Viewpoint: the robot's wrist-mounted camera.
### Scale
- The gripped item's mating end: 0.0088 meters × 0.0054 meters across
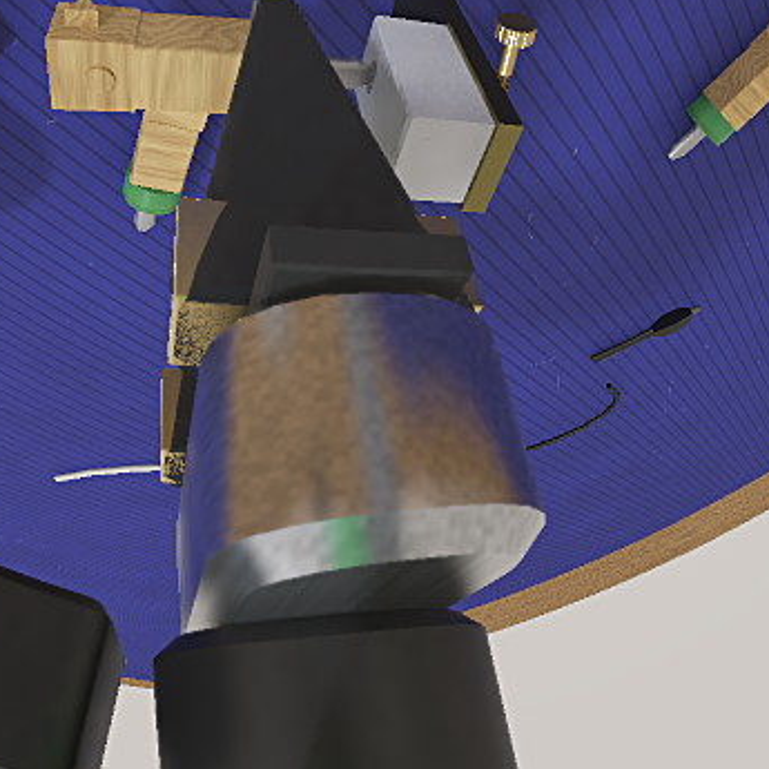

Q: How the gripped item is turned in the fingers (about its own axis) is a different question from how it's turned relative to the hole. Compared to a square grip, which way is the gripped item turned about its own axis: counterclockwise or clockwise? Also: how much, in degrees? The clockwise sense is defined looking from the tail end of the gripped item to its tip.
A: Unclear from this view: probably between 15° clockwise and 15° counterclockwise. I'd look again from closer, or from another side.
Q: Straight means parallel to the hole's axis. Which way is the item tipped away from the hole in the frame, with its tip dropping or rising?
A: rising
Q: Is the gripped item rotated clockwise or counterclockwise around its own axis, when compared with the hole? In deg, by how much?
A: Can't tell exactly from this view: probably between 22° clockwise and 8° counterclockwise. I'd look again from closer, or from another side.
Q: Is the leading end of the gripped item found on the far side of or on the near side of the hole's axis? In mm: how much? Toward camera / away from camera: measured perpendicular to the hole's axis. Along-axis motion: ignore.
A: near side, 1.5 mm
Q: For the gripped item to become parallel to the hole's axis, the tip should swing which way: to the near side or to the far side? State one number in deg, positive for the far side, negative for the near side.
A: 2
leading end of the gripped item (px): x=372, y=74
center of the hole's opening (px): x=371, y=76
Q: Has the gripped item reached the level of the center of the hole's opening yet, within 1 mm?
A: yes
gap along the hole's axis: 0.3 mm
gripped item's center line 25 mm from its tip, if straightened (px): x=273, y=63
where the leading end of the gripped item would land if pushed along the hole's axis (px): x=373, y=75
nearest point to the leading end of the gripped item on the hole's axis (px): x=370, y=76
